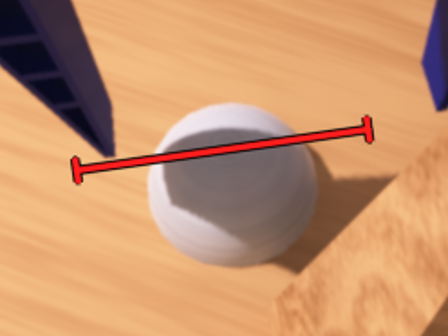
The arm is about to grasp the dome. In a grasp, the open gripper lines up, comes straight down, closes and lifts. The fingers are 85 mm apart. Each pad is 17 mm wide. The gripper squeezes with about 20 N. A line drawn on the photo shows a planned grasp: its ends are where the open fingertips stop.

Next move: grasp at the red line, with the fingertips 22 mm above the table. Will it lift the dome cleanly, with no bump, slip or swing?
No
